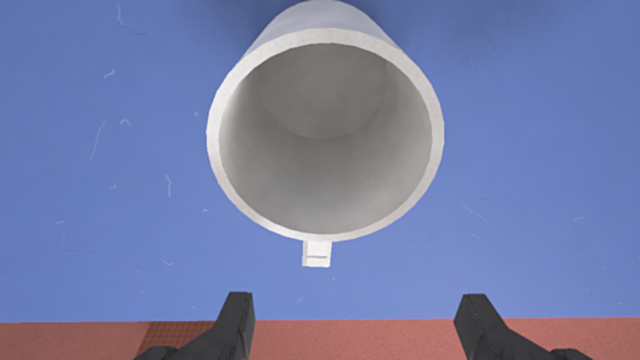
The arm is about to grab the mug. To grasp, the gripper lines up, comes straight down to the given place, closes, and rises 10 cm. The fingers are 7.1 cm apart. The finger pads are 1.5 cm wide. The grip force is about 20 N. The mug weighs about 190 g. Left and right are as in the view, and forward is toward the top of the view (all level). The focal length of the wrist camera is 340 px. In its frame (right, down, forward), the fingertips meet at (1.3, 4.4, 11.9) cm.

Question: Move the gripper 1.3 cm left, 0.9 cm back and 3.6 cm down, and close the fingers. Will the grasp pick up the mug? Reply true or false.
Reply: true

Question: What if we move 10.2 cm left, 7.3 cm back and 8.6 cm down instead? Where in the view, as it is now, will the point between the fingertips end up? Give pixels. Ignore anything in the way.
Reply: (187, 269)

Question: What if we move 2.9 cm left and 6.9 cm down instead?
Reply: (288, 194)

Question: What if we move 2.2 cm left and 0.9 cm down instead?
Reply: (294, 286)
